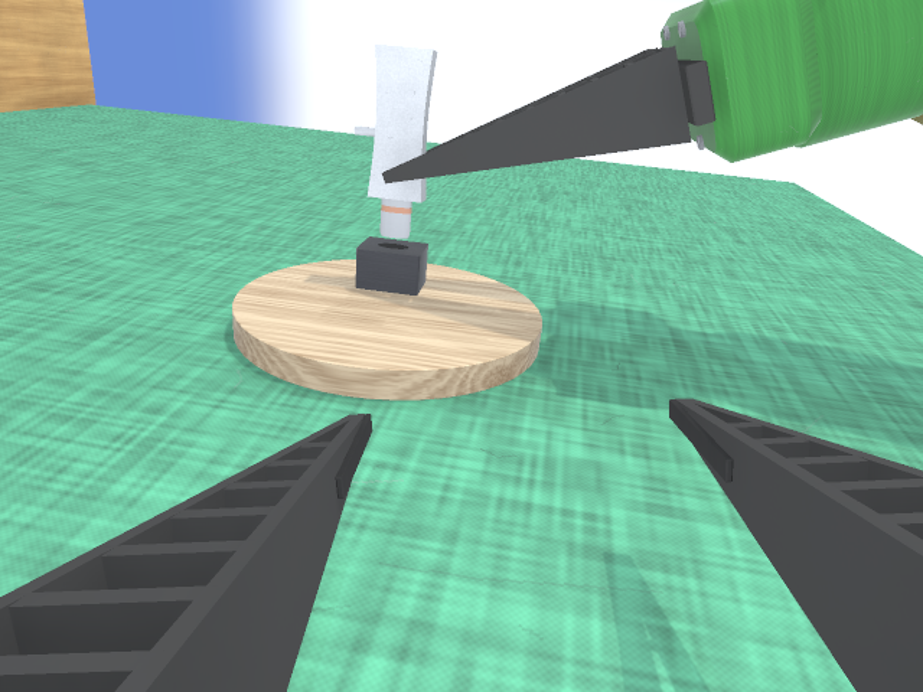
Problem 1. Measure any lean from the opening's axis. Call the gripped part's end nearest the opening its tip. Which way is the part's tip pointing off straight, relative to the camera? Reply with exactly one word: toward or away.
toward
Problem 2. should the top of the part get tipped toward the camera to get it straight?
yes
